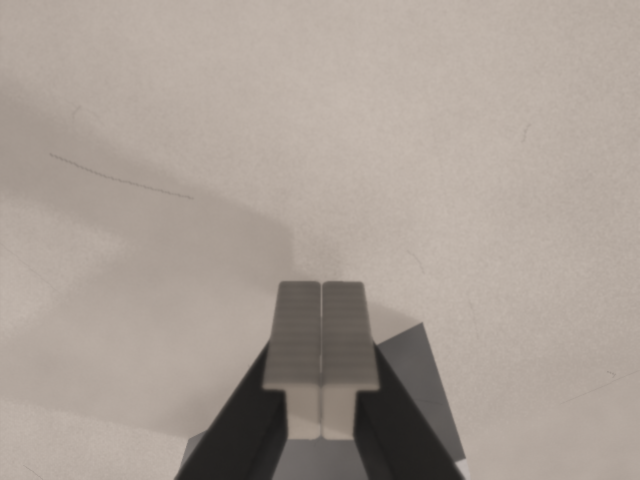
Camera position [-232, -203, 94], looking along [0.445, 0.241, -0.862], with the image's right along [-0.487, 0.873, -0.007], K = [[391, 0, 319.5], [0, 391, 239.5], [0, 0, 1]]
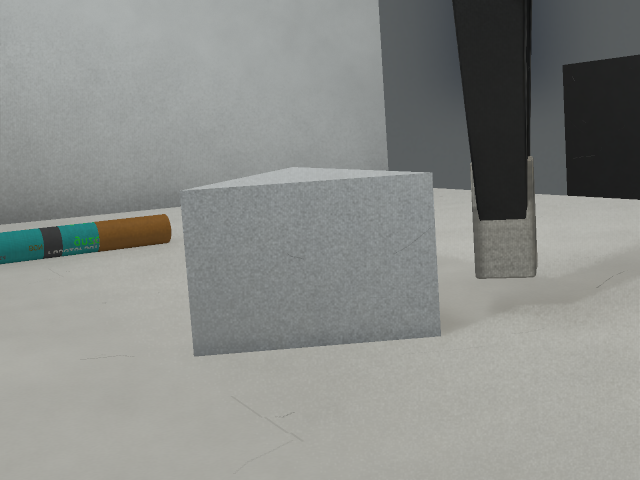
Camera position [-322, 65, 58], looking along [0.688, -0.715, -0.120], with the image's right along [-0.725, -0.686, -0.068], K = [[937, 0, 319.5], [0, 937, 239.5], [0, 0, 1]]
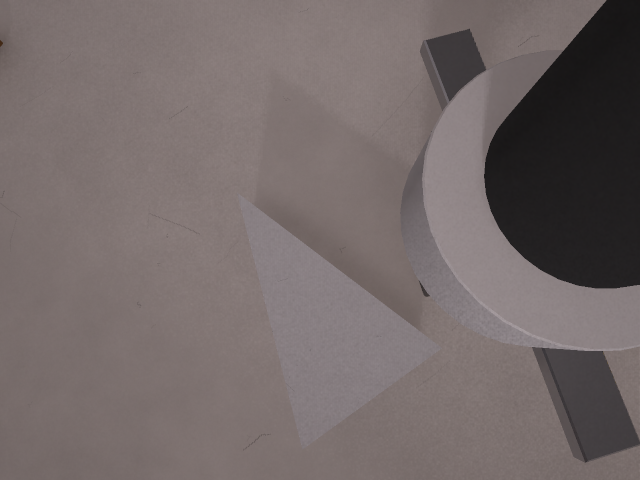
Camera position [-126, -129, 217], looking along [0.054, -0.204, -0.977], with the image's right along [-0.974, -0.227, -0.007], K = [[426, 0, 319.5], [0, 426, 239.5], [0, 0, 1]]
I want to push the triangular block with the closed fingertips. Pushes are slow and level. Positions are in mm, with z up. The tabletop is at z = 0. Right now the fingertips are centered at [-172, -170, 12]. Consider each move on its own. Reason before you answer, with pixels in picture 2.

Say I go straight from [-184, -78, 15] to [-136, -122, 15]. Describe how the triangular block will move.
Center of mass: [306, 249]
Path: [323, 325] to [307, 278]
Looking along the push, its line passes 1 mm left of the center of mass.
That leaves almost no lever to turn it.
Answer: It slides along with almost no turn.

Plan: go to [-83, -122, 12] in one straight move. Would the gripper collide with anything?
Path of the gripper's tip: [507, 271] to [190, 279]
Height above the table: 12 mm to 12 mm
After 22 mm, a finger hits the triangular block at [394, 171].
Answer: Yes

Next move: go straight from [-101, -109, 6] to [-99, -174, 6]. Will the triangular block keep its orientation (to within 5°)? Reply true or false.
Center of mass: [306, 249]
Path: [196, 307] to [337, 272]
Looking along the push, its line passes 26 mm left of the center of mass.
Pushing on the left turns it clockwise.
Answer: false

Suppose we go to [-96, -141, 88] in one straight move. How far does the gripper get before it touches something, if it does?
Path of the gripper's tip: [507, 271] to [243, 36]
Height above the table: 12 mm to 88 mm
After 37 mm, a finger hits the triangular block at [380, 170].
Answer: About 37 mm

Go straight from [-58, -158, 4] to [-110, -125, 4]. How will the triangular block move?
Center of mass: [306, 249]
Path: [226, 278] to [255, 306]
Looking along the push, its line passes 15 mm right of the center of mass.
The fingertip meets that side 62° from head-on, so it slides along it, and the force ends up near the center of mass.
Answer: It slides along with almost no turn.
